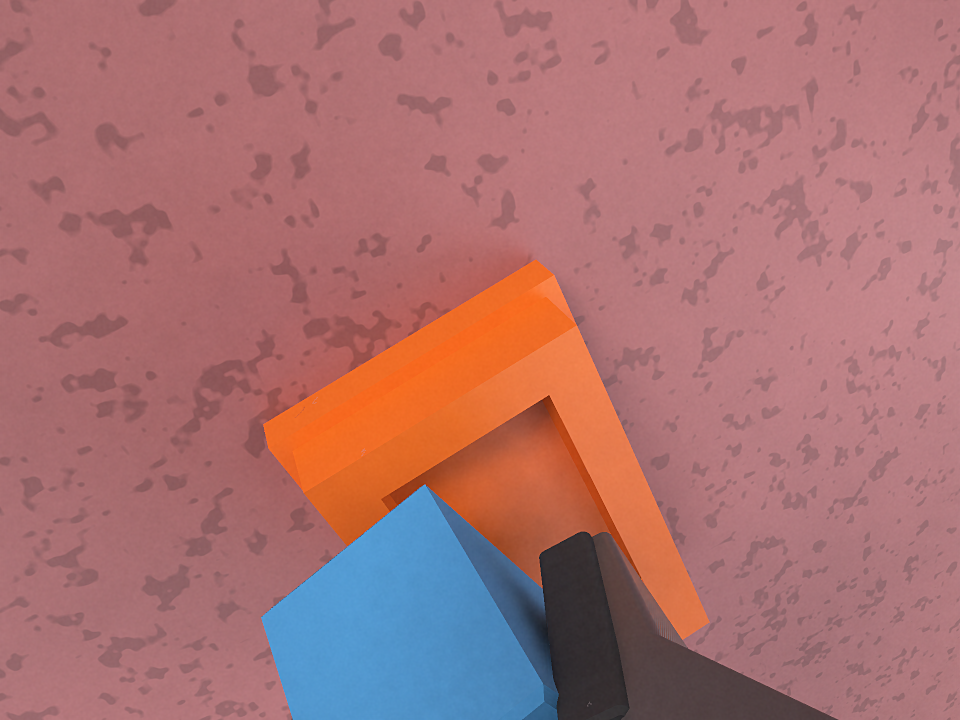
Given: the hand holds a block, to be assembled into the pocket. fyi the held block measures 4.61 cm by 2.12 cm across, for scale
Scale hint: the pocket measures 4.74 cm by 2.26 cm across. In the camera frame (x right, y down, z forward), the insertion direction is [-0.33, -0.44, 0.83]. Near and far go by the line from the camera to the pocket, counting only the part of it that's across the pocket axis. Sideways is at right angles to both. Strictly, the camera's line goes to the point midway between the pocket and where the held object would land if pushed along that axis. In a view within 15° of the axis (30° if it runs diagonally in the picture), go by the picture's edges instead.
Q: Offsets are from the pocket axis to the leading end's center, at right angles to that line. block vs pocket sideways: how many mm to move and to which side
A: 13 mm, right
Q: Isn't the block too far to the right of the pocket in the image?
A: No
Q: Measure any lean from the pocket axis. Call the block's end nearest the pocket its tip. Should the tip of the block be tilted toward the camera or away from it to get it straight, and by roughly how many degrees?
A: Away from the camera, 10°
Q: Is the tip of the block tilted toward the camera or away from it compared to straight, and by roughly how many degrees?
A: Toward the camera, 10°
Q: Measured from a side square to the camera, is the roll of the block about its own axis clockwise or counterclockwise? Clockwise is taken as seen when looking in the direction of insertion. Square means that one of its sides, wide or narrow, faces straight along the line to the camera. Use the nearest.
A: Counterclockwise
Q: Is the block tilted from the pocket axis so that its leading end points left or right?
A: Left
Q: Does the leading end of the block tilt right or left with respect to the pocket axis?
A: Left
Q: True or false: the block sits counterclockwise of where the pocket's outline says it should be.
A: True.
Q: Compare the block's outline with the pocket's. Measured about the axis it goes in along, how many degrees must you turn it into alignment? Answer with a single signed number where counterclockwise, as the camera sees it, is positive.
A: -9 degrees
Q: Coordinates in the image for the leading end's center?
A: (449, 620)
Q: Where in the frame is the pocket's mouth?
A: (540, 568)
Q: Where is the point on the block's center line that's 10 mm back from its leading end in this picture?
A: (486, 689)
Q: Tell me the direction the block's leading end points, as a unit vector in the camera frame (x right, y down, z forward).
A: [-0.44, -0.54, 0.72]
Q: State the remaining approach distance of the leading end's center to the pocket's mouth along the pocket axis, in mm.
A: 4 mm
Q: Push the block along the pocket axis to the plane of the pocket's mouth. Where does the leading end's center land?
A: (439, 595)
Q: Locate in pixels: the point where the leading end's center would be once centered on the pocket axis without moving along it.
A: (554, 591)
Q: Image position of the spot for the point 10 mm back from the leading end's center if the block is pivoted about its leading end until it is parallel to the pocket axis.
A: (477, 684)
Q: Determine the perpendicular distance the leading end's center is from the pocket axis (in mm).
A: 14
